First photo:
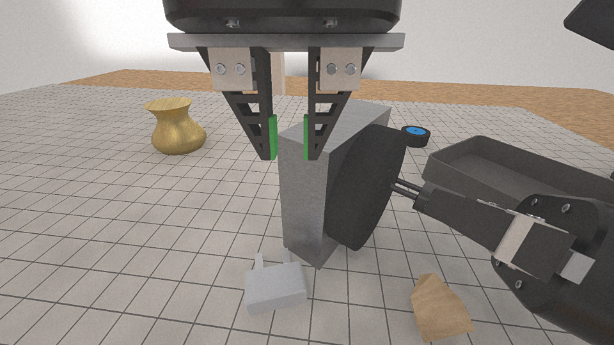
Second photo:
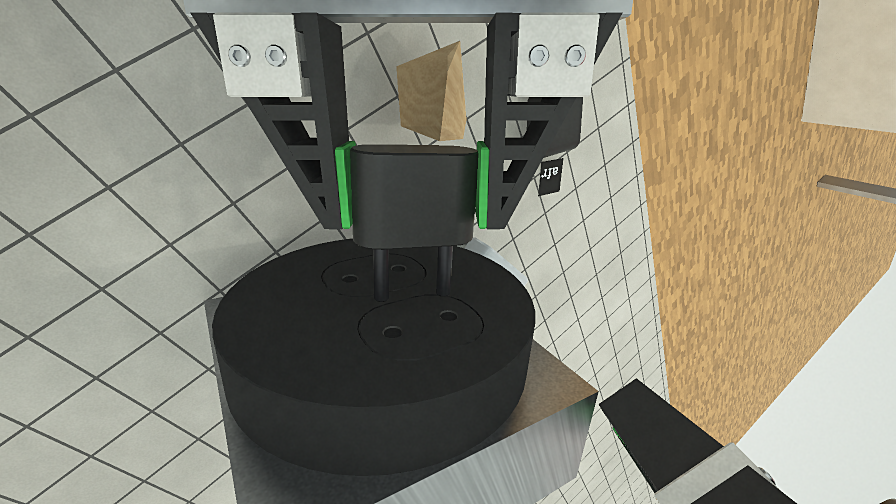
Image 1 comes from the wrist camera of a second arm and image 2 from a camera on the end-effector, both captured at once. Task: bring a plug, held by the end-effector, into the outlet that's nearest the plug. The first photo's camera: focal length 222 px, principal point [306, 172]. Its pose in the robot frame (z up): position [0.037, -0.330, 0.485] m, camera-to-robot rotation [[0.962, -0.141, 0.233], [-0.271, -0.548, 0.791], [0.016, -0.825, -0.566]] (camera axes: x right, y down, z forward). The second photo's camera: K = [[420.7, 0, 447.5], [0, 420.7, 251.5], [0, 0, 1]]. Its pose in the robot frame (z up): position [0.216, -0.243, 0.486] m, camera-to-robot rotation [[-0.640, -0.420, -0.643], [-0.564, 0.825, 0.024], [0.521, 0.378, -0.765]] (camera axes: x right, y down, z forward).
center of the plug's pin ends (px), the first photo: [393, 182]
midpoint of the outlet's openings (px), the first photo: [386, 173]
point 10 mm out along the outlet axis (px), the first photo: [400, 178]
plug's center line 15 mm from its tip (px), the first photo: [413, 191]
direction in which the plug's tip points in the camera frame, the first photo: [-0.79, -0.39, 0.48]
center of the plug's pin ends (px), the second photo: [412, 296]
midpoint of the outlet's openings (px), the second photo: [421, 323]
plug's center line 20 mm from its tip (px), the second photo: [414, 234]
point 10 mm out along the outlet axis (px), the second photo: [422, 294]
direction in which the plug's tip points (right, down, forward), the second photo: [-0.05, 0.93, 0.37]
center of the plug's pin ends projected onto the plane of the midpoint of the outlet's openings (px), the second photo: [412, 314]
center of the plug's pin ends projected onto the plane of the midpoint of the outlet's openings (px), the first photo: [384, 179]

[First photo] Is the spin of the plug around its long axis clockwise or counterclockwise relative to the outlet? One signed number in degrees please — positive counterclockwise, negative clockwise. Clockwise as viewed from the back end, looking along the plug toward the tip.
-16

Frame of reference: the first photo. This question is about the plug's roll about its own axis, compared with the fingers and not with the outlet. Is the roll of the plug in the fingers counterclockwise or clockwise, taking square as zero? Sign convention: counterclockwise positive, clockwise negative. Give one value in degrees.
16

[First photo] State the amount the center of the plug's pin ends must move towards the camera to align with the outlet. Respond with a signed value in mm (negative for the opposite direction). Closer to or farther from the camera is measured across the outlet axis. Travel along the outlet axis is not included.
3

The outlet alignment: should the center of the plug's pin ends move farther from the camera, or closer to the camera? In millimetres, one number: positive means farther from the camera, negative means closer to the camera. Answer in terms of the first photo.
-3

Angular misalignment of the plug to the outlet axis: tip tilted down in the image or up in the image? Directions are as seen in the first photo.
up
